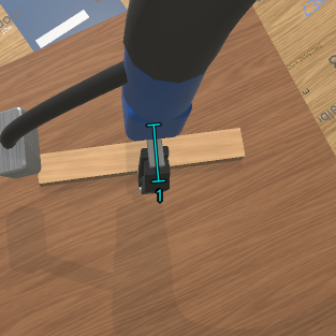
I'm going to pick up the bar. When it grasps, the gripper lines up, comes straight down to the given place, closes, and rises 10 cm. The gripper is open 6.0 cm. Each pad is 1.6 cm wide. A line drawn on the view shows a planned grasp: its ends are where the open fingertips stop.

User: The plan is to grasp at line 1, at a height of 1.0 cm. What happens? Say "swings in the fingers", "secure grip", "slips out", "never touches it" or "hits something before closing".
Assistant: secure grip
